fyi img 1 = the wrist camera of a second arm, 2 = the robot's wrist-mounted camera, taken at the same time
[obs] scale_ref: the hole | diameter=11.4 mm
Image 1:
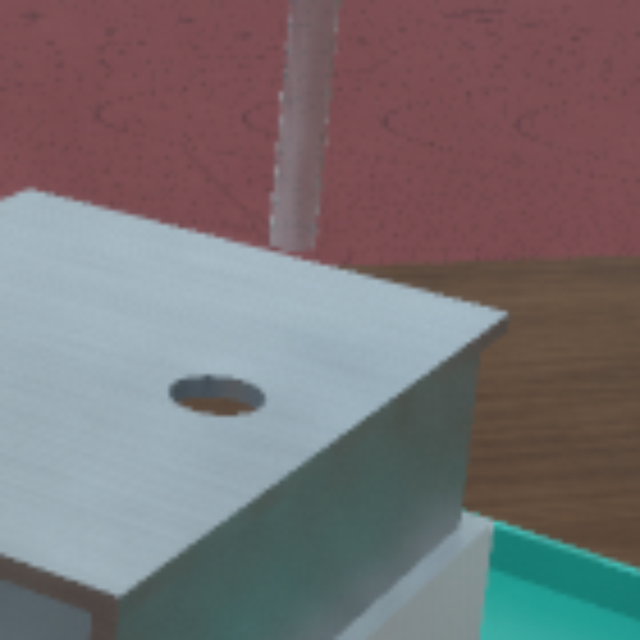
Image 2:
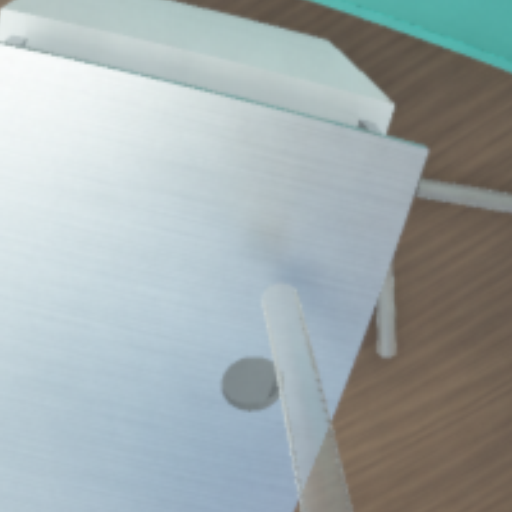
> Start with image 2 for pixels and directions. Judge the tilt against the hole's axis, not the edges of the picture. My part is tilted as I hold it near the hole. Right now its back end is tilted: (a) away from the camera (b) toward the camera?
a

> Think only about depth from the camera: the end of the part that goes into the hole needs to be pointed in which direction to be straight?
Away from the camera

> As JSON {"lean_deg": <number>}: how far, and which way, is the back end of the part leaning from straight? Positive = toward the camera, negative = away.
{"lean_deg": -7}

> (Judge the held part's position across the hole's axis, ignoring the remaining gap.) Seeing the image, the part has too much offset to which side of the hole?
The right

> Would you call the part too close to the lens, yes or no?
Yes

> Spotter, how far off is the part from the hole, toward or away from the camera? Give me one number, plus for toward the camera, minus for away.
+21 mm

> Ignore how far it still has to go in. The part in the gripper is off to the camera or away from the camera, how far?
To the camera, 21 mm.
